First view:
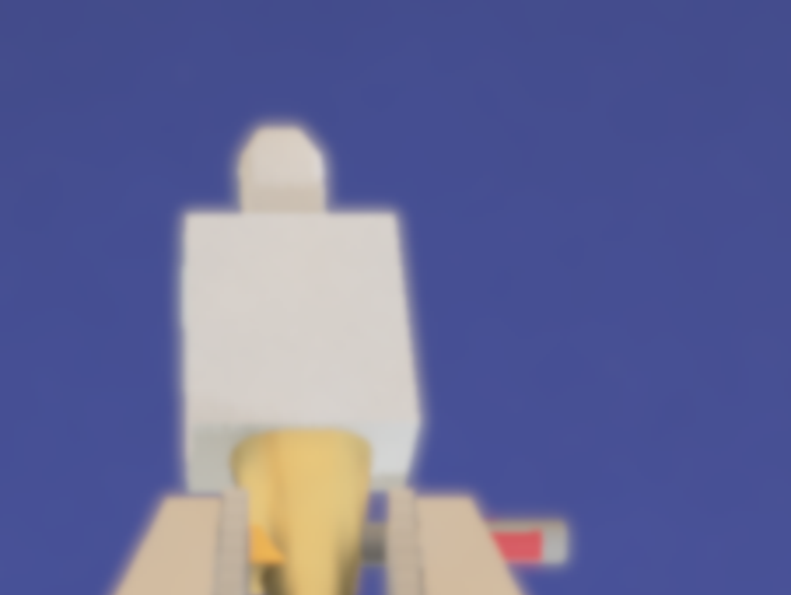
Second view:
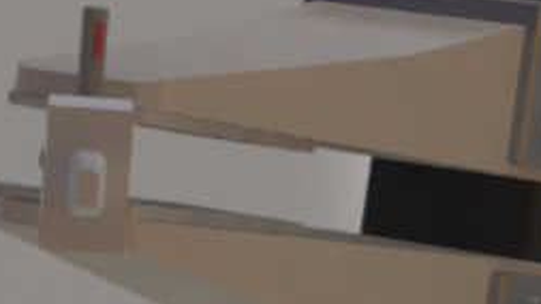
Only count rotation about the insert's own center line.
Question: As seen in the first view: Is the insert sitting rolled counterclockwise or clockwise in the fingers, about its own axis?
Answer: Clockwise
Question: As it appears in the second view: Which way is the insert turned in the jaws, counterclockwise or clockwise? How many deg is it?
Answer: Counterclockwise, 5°
